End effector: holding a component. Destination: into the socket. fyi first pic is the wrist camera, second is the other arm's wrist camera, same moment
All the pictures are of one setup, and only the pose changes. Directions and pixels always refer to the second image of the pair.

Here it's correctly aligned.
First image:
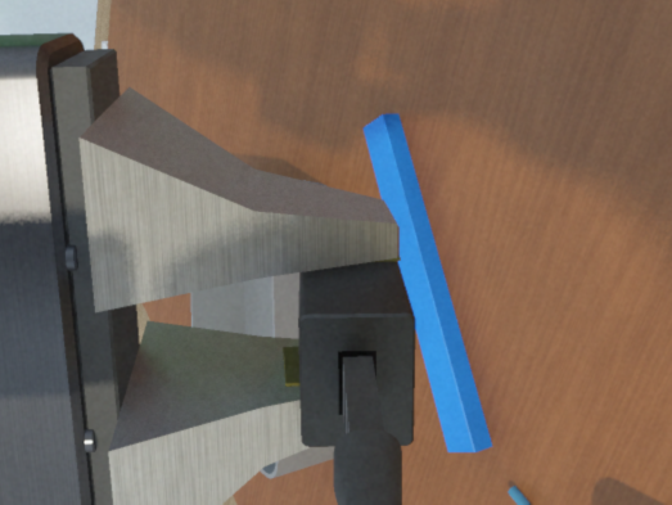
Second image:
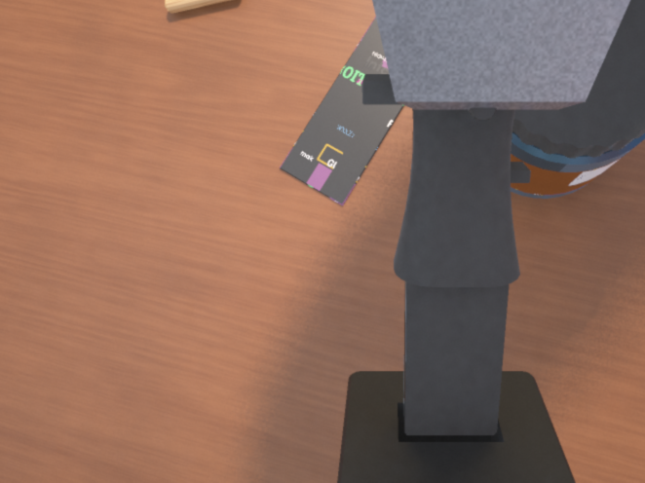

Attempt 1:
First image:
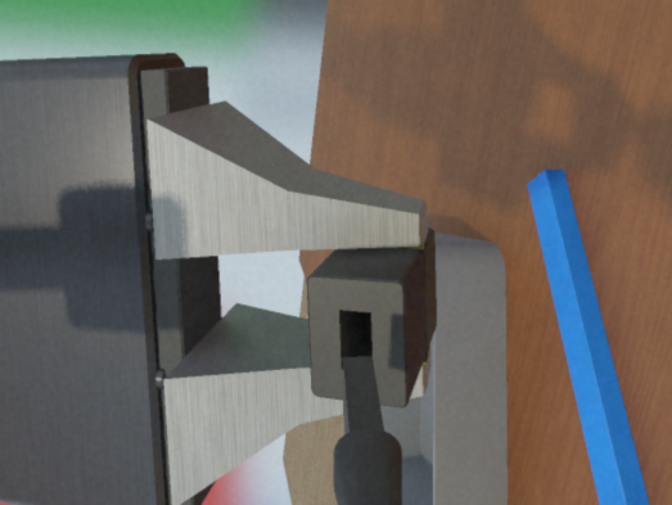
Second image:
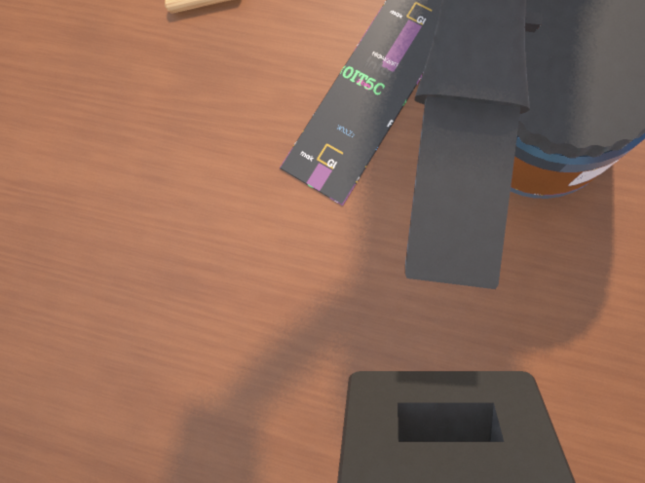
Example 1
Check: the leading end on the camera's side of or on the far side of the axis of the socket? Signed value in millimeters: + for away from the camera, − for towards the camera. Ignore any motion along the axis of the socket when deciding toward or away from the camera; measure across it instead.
4.0
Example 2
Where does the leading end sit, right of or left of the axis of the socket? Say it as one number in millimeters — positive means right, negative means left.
-0.6
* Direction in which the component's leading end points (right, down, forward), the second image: [-0.12, 0.99, 0.02]

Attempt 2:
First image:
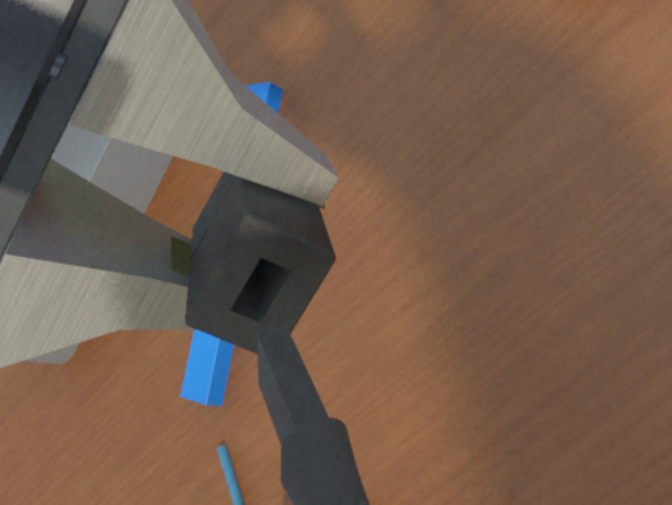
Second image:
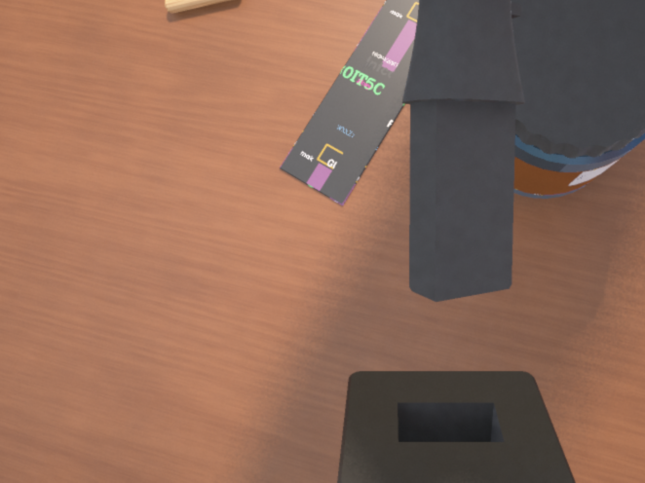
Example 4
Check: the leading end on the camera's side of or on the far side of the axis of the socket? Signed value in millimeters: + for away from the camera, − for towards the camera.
1.4
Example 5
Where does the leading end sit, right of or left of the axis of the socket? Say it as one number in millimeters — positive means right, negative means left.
0.6
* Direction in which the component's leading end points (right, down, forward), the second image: [0.00, 1.00, 0.09]
